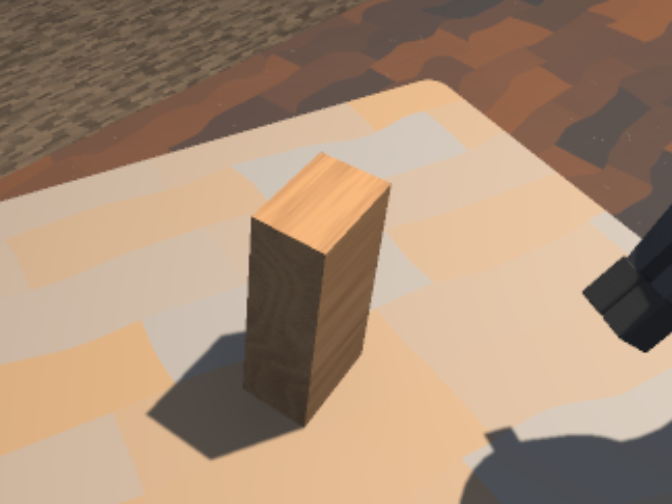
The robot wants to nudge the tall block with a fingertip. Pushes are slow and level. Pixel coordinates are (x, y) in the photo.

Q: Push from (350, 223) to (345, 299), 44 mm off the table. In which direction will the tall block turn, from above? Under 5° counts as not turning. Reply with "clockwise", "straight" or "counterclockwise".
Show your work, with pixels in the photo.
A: In the photo, it goes mostly down.
The center of mass is at (312, 292). Projected to the push's height, it's at (310, 306).
The push's line passes right of the center of mass.
Pushing down, right of the center of mass, turns it clockwise.
Answer: clockwise
